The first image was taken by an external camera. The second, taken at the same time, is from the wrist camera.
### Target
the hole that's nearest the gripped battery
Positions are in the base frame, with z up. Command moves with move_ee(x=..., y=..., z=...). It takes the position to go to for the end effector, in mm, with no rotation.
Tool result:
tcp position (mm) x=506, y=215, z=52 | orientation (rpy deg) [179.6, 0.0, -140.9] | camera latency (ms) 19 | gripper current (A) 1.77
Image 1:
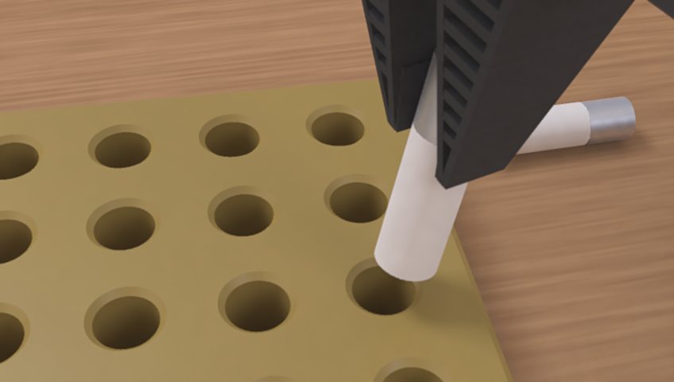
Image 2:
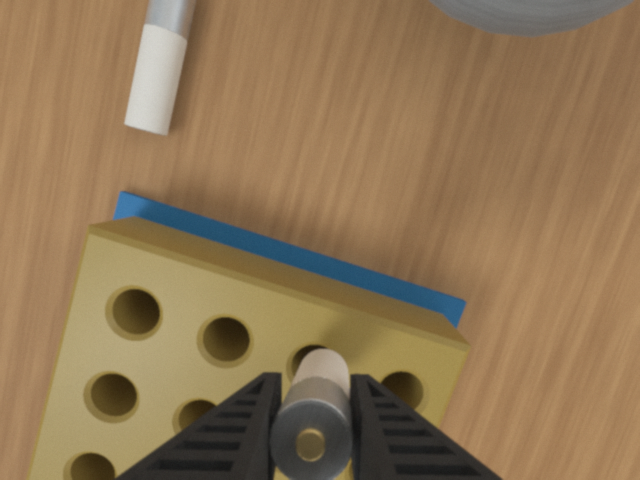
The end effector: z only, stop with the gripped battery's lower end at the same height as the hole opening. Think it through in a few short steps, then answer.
Now at x=506, y=215, z=52
Move by x=0, y=0, z=-10
x: 506 + 0 = 506
y: 215 + 0 = 215
z: 52 - 10 = 42
Answer: move_ee(x=506, y=215, z=42)
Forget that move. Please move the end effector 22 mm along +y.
move_ee(x=506, y=237, z=52)
